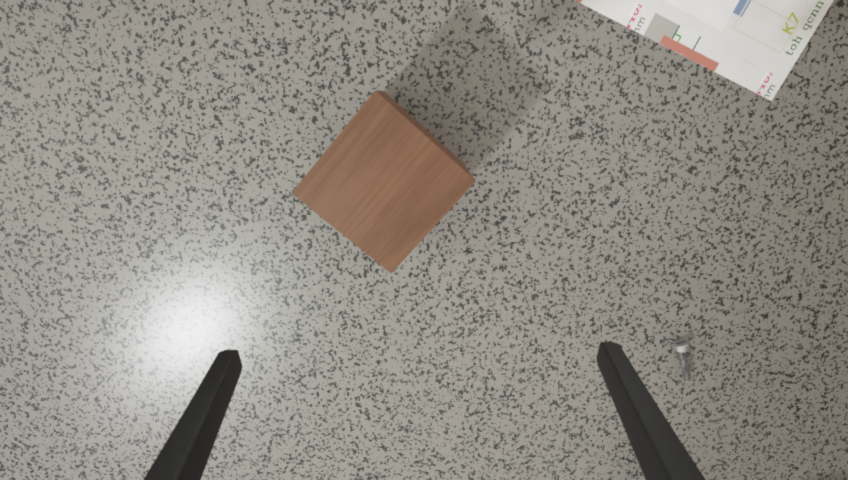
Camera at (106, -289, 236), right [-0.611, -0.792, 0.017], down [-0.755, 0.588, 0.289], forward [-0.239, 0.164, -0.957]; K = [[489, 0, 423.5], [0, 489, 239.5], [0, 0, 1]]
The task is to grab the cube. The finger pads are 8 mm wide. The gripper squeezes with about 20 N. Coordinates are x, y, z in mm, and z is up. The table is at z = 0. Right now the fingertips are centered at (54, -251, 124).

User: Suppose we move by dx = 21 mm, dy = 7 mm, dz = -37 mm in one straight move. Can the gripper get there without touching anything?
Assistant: Yes

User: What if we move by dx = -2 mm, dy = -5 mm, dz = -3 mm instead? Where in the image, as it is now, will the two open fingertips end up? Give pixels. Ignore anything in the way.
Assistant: (265, 347) and (616, 340)

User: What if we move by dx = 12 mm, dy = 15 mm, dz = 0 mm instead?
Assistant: (165, 356) and (525, 349)
